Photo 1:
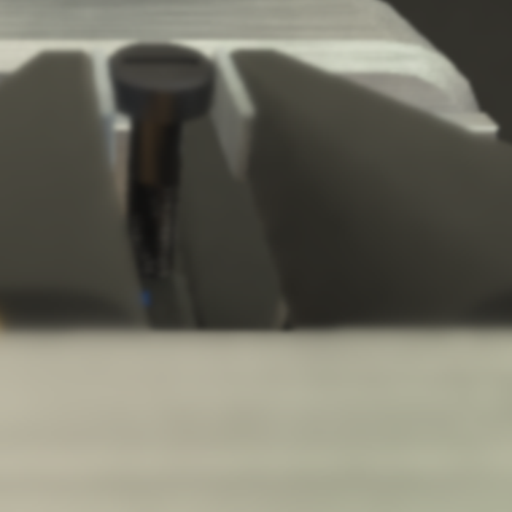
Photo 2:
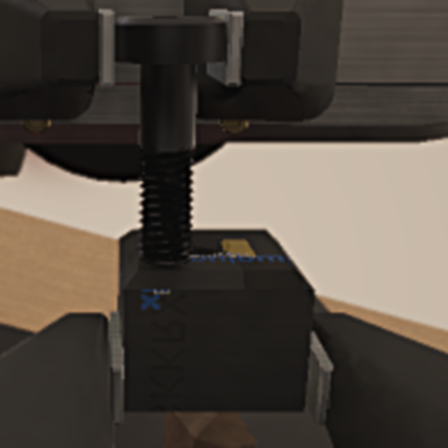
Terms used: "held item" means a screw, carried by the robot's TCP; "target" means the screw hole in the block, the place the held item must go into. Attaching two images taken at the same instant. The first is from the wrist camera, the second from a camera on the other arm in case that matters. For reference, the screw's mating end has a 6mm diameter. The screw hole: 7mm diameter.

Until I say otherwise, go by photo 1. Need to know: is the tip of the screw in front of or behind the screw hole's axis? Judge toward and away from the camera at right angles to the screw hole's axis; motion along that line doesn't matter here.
behind
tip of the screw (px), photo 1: (147, 265)
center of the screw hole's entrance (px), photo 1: (117, 333)
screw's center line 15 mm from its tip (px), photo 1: (155, 149)
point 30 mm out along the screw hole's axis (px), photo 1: (128, 70)
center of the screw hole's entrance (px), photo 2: (191, 244)
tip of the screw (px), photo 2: (165, 259)
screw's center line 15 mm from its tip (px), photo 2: (167, 121)
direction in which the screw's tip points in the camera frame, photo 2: [0.01, 0.94, 0.33]
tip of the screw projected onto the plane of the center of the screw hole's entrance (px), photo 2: (164, 269)
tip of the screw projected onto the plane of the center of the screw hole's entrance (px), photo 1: (146, 274)
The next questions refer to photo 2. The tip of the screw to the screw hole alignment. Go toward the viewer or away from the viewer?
away
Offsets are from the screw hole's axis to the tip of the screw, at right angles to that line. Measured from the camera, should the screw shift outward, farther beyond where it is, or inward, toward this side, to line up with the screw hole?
Outward
